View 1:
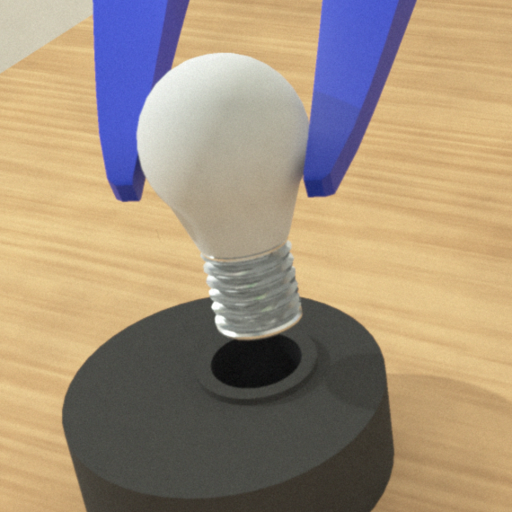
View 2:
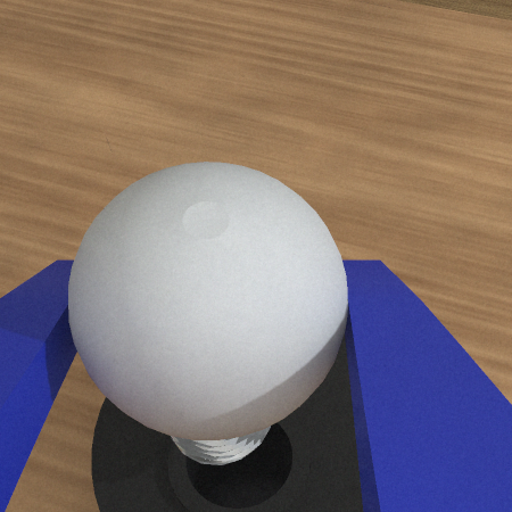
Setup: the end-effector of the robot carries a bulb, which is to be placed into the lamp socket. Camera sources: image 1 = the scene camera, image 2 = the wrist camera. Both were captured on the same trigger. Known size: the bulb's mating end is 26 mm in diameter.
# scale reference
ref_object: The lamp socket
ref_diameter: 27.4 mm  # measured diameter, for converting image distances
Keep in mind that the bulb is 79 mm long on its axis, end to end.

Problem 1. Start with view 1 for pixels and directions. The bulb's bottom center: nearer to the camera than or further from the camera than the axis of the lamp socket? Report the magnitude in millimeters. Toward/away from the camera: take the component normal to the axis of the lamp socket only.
4 mm nearer
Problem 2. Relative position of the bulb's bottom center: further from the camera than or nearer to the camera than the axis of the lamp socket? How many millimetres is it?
4 mm nearer
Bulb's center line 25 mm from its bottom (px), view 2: (216, 372)
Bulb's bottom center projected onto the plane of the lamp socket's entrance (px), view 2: (224, 445)
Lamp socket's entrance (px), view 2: (239, 456)
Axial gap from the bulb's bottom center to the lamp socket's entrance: 16 mm
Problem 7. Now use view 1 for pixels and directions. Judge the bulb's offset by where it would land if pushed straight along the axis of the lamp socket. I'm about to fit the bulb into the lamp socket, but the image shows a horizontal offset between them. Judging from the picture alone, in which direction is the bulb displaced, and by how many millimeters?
Right, 3 mm.
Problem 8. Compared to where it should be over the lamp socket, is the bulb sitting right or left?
right
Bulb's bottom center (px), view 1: (260, 321)
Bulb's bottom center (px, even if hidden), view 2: (219, 414)
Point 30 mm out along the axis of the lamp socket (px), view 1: (241, 276)
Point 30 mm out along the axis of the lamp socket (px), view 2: (230, 395)
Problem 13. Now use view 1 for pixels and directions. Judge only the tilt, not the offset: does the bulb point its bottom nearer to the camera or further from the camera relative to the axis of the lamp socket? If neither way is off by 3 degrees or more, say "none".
Nearer
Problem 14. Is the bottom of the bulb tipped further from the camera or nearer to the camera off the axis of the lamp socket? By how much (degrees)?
10 degrees nearer
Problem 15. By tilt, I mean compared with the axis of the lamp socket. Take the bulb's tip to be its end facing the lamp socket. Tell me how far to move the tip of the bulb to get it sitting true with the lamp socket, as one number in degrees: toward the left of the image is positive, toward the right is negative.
2°
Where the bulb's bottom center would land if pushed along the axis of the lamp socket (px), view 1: (267, 366)
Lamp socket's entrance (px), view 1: (256, 359)
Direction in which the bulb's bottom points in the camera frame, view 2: [-0.07, 0.50, 0.86]
